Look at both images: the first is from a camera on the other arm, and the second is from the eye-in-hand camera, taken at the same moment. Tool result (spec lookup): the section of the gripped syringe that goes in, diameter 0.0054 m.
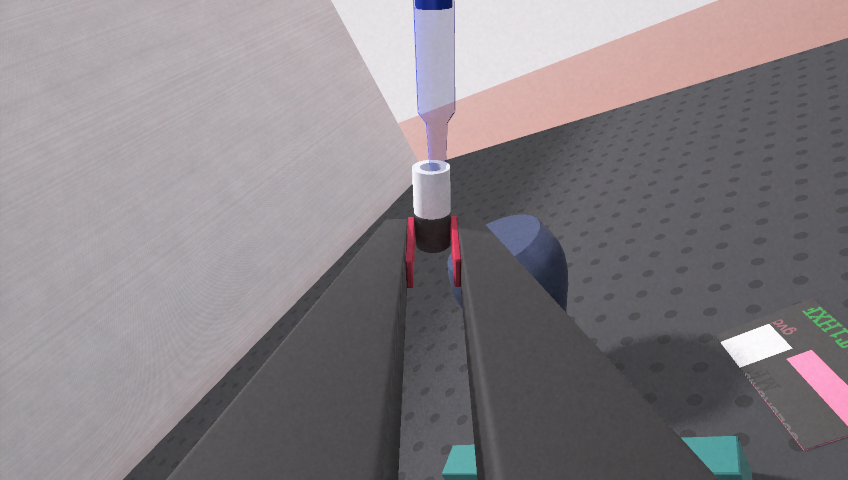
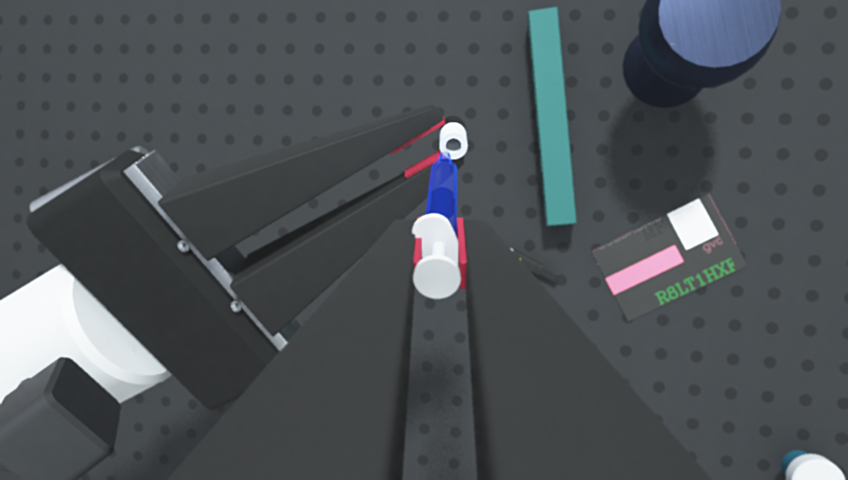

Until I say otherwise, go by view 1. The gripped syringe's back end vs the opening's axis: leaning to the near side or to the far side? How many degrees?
1° to the near side
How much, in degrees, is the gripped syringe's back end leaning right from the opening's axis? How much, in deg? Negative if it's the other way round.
0
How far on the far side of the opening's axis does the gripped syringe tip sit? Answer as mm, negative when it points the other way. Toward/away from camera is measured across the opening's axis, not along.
-4.5
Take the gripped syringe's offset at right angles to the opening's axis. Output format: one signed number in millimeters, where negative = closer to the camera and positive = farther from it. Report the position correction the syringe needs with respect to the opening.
4.5
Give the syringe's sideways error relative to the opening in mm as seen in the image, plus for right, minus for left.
+1.7 mm
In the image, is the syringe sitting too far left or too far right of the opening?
Right
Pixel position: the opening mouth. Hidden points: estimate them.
(431, 166)
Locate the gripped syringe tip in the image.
(437, 168)
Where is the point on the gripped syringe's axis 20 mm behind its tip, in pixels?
(435, 91)
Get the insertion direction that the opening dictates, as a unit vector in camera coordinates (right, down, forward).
[0.02, 0.88, 0.48]
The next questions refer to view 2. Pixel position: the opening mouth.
(453, 145)
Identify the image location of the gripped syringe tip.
(445, 156)
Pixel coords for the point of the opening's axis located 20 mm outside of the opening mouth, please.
(454, 164)
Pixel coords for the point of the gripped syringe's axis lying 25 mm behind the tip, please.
(443, 182)
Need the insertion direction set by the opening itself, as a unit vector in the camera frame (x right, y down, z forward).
[0.02, -0.45, 0.89]
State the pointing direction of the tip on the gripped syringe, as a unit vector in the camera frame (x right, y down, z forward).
[0.04, -0.45, 0.89]
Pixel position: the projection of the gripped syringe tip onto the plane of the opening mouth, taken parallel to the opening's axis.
(445, 155)
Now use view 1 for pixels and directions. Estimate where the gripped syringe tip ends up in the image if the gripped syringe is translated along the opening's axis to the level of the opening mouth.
(437, 173)
